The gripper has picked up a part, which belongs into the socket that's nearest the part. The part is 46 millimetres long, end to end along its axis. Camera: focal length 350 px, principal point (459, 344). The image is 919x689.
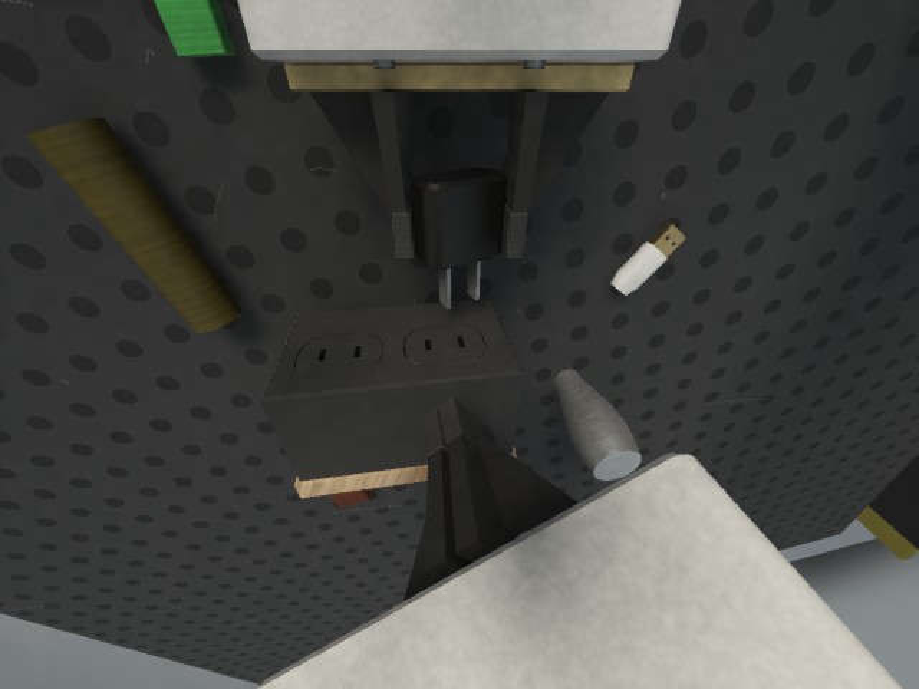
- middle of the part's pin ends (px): (459, 301)
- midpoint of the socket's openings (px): (444, 343)
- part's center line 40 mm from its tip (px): (459, 193)
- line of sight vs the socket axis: 53.6 degrees
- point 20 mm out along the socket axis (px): (443, 297)
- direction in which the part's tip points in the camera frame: [0.00, 0.80, 0.61]
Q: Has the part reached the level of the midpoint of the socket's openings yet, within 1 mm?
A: no
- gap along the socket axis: 0.0115 m
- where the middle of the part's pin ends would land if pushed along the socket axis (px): (459, 325)
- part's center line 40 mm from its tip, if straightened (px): (459, 193)
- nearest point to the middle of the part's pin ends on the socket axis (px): (443, 318)
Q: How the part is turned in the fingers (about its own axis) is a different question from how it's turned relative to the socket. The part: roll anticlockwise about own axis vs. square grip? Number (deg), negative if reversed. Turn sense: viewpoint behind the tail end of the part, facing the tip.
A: 31.0
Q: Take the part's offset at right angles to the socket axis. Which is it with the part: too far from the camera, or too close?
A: Too far from the camera, 12.1 mm.
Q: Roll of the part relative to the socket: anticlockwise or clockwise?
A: anticlockwise
